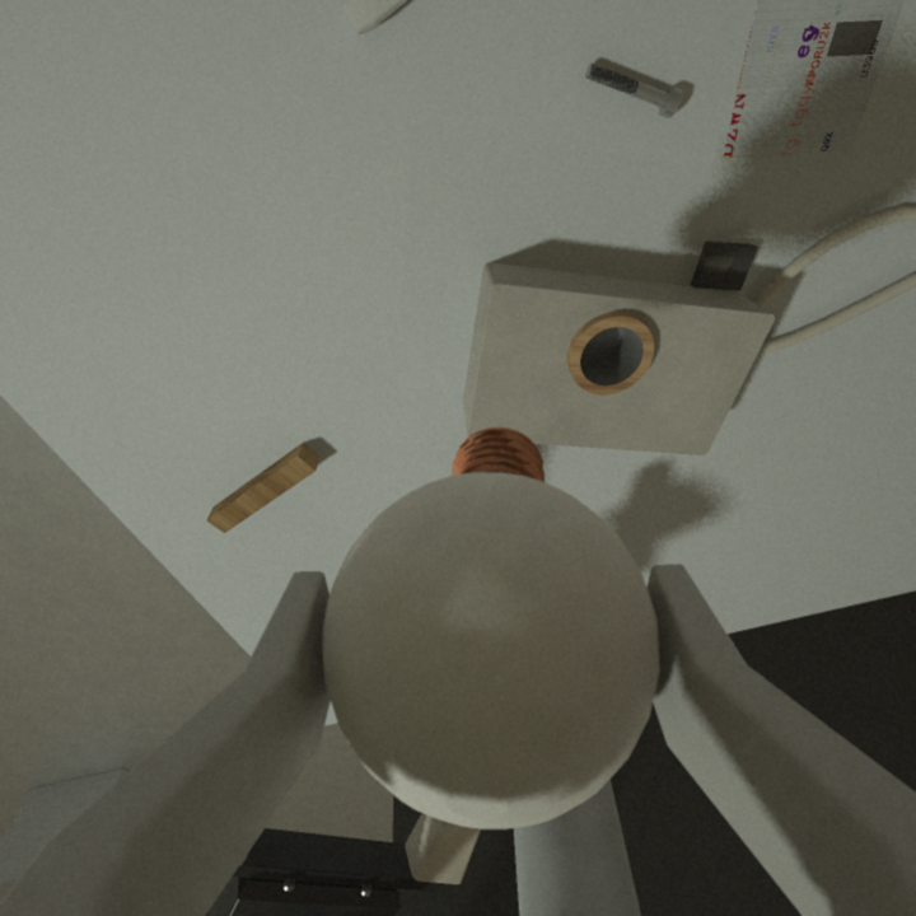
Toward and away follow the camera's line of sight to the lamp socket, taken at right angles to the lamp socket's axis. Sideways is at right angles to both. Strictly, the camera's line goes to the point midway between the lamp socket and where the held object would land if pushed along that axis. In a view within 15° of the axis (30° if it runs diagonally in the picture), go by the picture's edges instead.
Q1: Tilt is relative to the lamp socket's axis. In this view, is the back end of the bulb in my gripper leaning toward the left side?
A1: Yes
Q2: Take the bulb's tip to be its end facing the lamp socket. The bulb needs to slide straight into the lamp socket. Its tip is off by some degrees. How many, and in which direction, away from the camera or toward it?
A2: 9 degrees, away from the camera.
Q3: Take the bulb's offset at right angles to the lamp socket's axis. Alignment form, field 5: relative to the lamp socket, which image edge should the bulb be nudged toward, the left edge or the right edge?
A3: Right edge
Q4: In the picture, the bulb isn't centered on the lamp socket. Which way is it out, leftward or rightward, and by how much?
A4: Leftward, 50.0 mm
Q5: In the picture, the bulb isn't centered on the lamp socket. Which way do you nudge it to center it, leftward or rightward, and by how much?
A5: Rightward, 50.0 mm
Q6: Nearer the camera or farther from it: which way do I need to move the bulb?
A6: Farther from it.
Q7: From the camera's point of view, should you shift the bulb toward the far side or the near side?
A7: The far side
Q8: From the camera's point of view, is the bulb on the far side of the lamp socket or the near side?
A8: The near side
